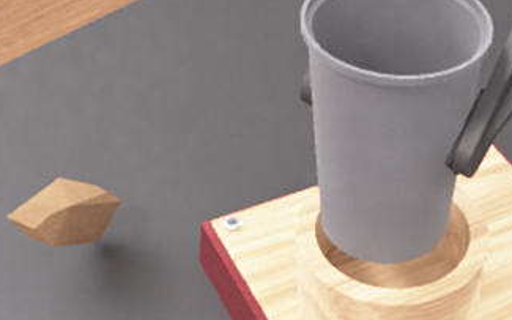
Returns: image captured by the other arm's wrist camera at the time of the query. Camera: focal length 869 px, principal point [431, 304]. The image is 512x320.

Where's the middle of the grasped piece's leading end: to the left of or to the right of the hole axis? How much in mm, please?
2.8 mm left
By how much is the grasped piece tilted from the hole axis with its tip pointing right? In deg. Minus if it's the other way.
0
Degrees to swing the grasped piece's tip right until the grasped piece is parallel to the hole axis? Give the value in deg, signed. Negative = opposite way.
0
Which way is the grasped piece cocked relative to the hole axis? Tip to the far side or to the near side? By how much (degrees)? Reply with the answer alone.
0°
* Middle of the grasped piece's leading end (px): [384, 216]
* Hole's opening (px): [393, 230]
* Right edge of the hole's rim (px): [470, 235]
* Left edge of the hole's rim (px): [315, 224]
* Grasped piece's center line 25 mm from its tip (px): [388, 149]
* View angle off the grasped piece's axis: 45°
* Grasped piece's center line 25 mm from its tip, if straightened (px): [388, 149]
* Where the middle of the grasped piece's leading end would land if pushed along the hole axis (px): [383, 229]
